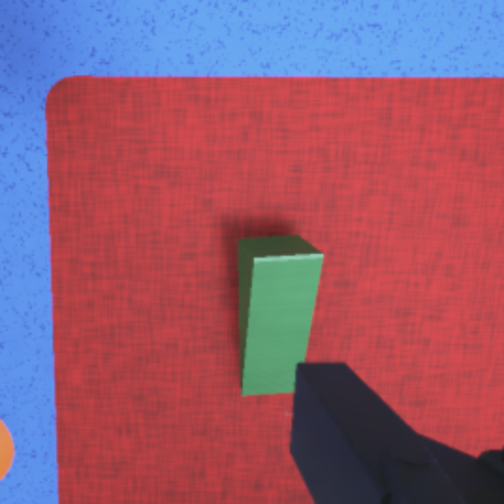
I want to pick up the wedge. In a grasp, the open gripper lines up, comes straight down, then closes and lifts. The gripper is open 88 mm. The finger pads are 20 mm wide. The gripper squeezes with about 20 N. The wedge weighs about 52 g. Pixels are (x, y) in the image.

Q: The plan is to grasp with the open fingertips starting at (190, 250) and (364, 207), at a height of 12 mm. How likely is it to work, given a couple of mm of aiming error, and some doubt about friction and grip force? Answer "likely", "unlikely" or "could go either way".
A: could go either way
